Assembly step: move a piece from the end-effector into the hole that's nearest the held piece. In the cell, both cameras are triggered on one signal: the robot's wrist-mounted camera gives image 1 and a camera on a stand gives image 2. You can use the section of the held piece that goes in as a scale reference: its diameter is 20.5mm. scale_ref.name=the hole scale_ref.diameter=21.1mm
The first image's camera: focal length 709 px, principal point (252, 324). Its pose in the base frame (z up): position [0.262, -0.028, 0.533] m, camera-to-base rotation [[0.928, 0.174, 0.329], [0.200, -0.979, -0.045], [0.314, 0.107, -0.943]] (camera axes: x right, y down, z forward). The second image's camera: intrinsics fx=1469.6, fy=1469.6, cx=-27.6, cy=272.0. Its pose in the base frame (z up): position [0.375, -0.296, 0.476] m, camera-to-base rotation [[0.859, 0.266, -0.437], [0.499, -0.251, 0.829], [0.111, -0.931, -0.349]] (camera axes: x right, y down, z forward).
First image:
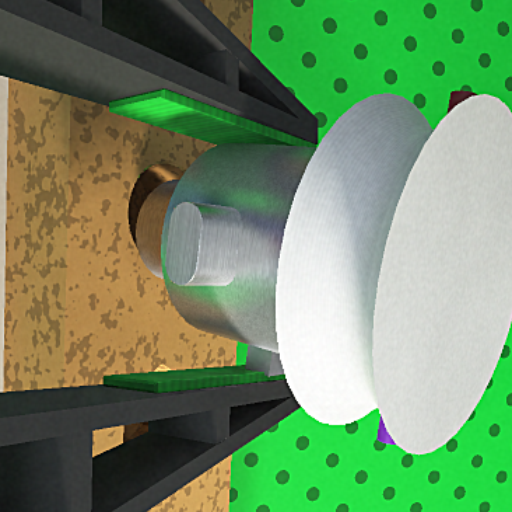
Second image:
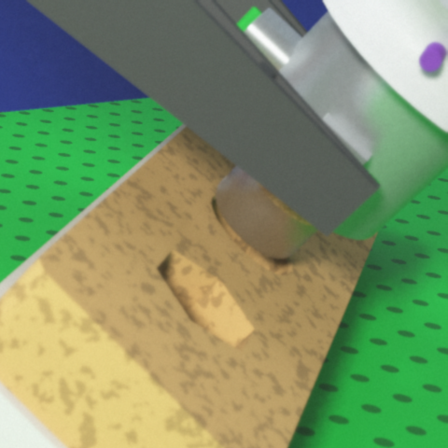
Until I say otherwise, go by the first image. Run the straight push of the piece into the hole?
No. Swing the piece's rear end 6.2° up in the image, pivoting on its tip. Shift the piece 3 mm up in the image and 2 mm away from the camera. Then slide it straight in.
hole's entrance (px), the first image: (167, 214)
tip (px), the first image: (171, 229)
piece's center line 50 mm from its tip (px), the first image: (386, 268)
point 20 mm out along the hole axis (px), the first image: (241, 215)
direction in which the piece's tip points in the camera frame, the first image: [-0.77, -0.21, 0.61]
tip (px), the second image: (253, 221)
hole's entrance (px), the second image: (251, 234)
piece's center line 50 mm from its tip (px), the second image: (432, 45)
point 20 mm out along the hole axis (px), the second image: (321, 167)
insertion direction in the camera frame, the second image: [-0.61, 0.65, 0.46]
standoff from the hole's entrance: 3 mm
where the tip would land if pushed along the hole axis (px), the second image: (242, 232)
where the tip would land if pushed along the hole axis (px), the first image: (160, 229)
